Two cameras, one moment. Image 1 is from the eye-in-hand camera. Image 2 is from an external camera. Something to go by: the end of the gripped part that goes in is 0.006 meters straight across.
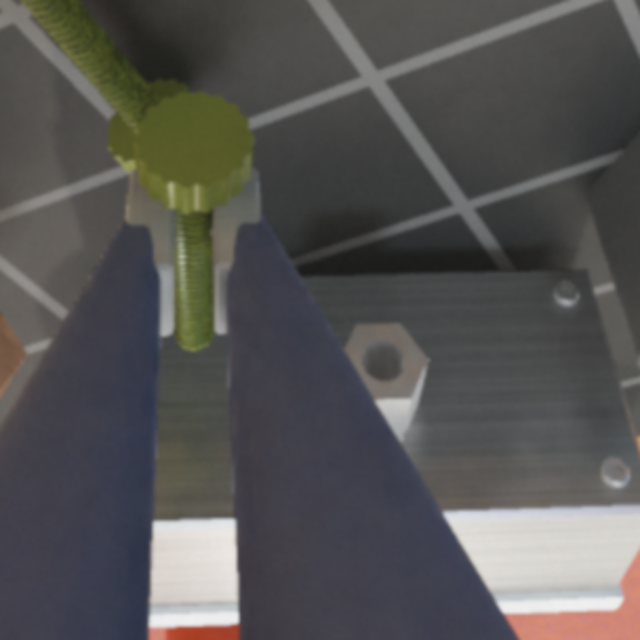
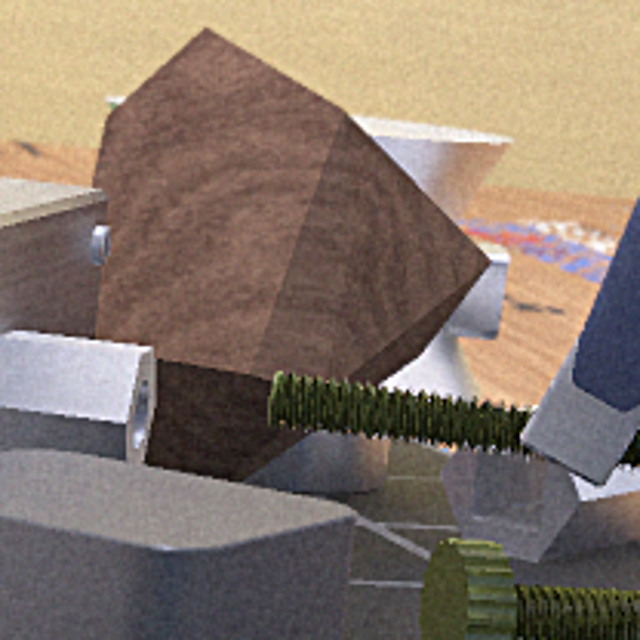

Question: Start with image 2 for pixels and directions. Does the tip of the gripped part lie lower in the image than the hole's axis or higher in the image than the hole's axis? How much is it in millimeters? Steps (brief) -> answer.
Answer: Tip at [273, 398], hole at [140, 414]
Gap along the axis ≈ 8.2 mm
Pushed straight in, it lands at [194, 388]
Its miss has a component of 32.2 px up in the image
Scale that way ≈ 10.26 px/mm
Offset = 32.2 / 10.26 = 3.1 mm
Final answer: Higher, 3.1 mm
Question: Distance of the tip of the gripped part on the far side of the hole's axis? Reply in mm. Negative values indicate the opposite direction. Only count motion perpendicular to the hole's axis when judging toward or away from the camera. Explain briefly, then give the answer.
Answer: Image 2: tip at [273, 398], hole at [140, 414]
Image 1: tip at [194, 332], hole at [383, 360]
Let g be the gap along the axis, d the offset away from image 2's camera, and s the offset downward in image 2
s ≈ -3.1 mm
In image 2 it looks 13.2 mm out along the axis: 0.98 g + 0.18 d = 13.2
In image 1 it looks -27.3 mm across the axis (right is positive): -0.99 d - 0.17 s = -27.3
Solving: g = 8.3 mm, d = 28.1 mm
Final answer: 28.1
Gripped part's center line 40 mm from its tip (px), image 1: [193, 162]
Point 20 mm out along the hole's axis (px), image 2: [352, 441]
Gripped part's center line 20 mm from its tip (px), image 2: [469, 424]
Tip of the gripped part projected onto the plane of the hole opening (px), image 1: [194, 361]
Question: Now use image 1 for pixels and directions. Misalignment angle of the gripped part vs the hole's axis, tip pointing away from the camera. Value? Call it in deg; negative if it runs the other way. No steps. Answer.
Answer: 0
